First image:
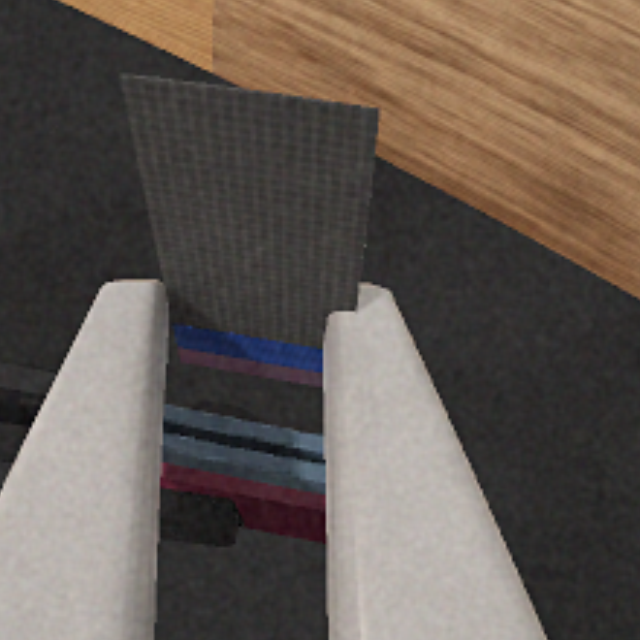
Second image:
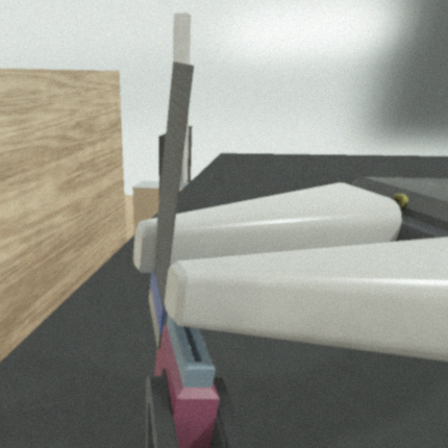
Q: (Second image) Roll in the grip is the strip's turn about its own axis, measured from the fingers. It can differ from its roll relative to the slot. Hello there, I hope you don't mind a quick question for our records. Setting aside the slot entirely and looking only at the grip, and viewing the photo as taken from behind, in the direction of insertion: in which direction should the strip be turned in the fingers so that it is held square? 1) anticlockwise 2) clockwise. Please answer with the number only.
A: 1

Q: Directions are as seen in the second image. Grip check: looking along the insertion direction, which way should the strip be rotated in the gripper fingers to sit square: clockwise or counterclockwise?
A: Counterclockwise

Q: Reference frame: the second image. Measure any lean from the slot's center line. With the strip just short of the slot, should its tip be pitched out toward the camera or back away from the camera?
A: Out toward the camera

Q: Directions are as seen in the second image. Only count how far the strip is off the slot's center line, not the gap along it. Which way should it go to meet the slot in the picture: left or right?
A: Right

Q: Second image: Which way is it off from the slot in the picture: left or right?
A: Left
